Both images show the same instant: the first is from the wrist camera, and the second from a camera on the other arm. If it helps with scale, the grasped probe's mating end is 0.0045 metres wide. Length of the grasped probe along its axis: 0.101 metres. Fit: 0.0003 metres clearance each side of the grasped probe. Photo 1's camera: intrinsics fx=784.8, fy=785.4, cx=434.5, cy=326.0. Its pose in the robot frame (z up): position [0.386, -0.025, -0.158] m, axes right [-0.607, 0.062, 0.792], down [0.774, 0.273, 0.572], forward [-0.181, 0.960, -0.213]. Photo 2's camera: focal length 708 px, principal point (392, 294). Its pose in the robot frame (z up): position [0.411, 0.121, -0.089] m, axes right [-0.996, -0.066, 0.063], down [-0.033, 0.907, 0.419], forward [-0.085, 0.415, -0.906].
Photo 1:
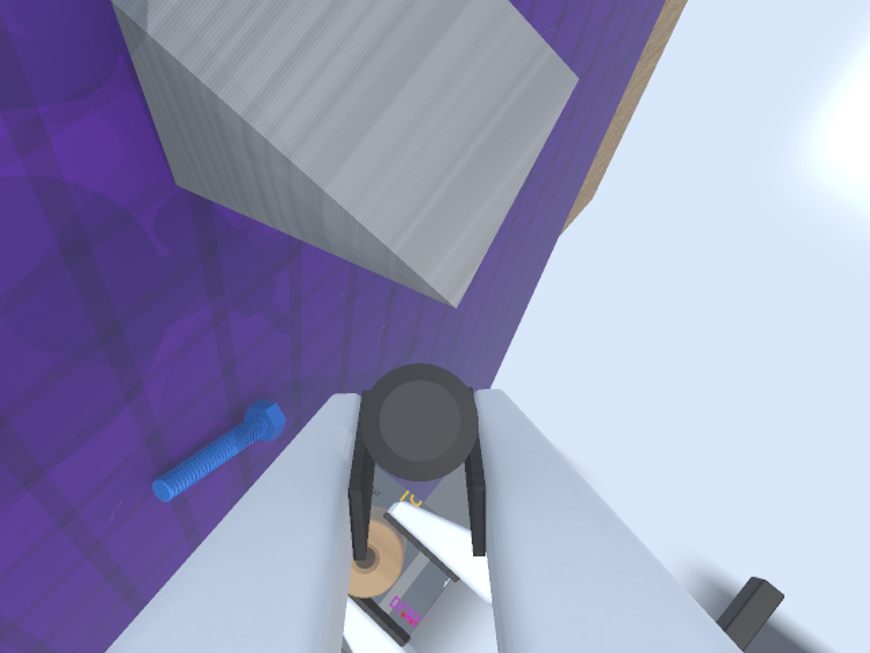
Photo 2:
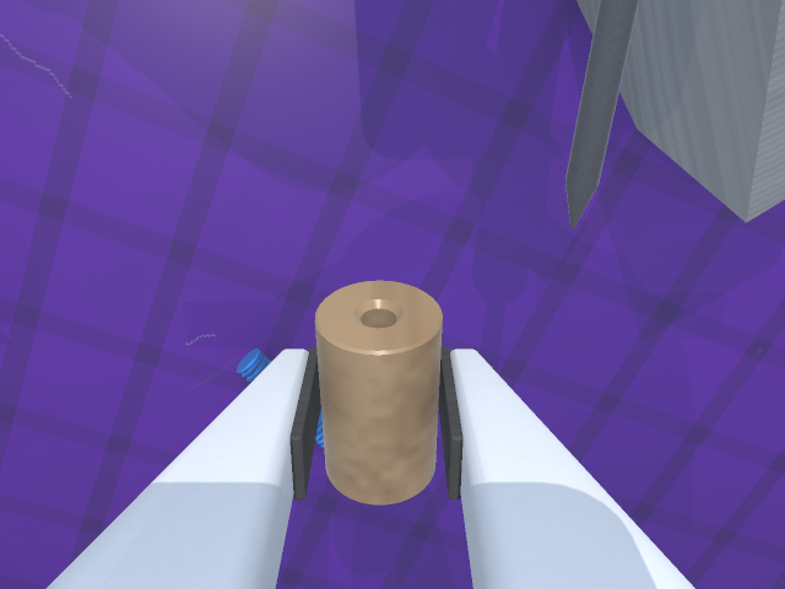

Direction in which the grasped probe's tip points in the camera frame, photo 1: [-0.03, 0.18, 0.98]
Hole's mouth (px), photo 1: (364, 558)
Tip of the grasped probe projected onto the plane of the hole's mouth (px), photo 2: (563, 283)
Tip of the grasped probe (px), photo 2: (572, 226)
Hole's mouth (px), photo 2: (378, 313)

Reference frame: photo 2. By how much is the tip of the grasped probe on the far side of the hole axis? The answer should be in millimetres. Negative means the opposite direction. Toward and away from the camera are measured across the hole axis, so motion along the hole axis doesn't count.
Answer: 11.4
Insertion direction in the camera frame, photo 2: [0.00, 0.84, 0.55]

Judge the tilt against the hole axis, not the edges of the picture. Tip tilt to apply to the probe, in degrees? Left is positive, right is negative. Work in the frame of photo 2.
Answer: -3°

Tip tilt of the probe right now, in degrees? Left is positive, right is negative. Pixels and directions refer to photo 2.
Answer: +3°
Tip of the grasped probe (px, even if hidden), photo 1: (416, 447)
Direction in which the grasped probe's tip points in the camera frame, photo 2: [-0.05, 0.85, 0.53]
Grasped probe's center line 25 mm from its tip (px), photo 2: (610, 45)
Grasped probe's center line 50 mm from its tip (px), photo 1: (417, 439)
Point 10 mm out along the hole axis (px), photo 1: (361, 565)
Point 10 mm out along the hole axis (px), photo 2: (378, 251)
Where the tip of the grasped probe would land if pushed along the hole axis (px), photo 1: (416, 446)
